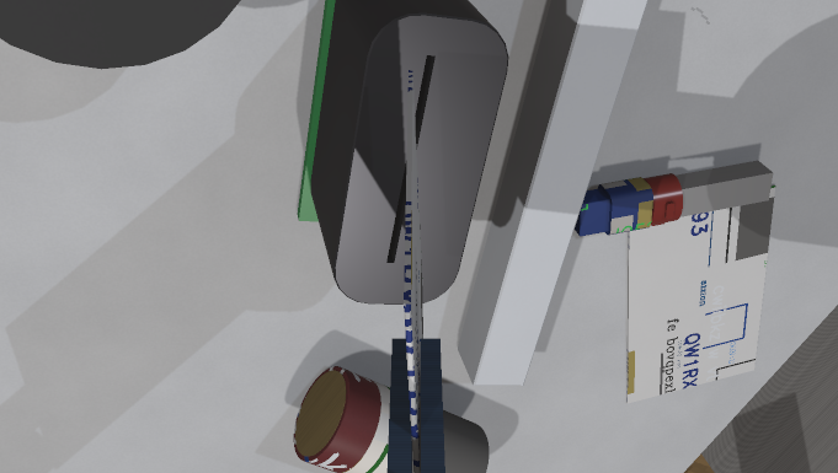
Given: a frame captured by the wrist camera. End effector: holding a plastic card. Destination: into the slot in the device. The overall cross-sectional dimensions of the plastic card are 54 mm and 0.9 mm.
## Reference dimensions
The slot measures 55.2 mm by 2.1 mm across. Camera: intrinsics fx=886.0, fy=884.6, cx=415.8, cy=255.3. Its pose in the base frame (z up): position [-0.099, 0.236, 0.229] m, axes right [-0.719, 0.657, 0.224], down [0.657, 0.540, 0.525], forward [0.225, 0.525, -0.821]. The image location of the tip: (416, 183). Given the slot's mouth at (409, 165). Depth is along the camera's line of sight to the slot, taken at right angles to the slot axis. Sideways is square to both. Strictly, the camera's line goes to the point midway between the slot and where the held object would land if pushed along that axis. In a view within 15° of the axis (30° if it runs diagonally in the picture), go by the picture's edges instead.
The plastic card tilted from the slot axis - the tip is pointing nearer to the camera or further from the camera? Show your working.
Tip at (416, 183)
50 mm back along its center line: (416, 312)
If it were straight, that would be at (478, 311)
The difference has a component of 21.4 px nearer to the camera
At about 4.35 px/mm, that's 21.4 / 4.35 = 4.9 mm
Its rear end leans asin(4.9 / 50) = 6° that way, so its tip points further from the camera
=> Further
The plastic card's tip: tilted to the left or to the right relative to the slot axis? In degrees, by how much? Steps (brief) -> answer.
Tip at (416, 183)
50 mm back along its center line: (416, 312)
If it were straight, that would be at (478, 311)
The difference has a component of 56.1 px to the left
At about 5.57 px/mm, that's 56.1 / 5.57 = 10.1 mm
Its rear end leans asin(10.1 / 50) = 12° that way, so its tip points to the right
=> 12 degrees right
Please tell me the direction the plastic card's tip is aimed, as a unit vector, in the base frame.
[-0.16, 0.16, -0.97]
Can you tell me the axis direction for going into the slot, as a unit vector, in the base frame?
[0.00, 0.00, -1.00]
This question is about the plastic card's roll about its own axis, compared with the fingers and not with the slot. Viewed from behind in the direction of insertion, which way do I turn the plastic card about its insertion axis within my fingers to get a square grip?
Clockwise
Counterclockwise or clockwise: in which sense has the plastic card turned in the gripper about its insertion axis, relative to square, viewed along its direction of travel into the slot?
Counterclockwise
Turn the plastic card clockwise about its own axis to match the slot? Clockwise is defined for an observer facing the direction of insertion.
Yes
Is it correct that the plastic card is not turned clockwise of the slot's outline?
Yes
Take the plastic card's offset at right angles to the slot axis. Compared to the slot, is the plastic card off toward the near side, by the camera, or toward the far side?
Toward the near side, 2.5 mm.
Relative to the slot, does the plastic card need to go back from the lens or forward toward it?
Back from the lens, 2.5 mm.
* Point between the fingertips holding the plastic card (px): (416, 359)
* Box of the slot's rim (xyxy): [386, 56, 435, 261]
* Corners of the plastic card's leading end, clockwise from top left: (408, 76), (413, 75), (422, 278), (418, 278)
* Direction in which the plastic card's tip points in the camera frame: [0.00, -0.53, 0.85]
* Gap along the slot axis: 13.3 mm
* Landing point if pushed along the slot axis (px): (403, 158)
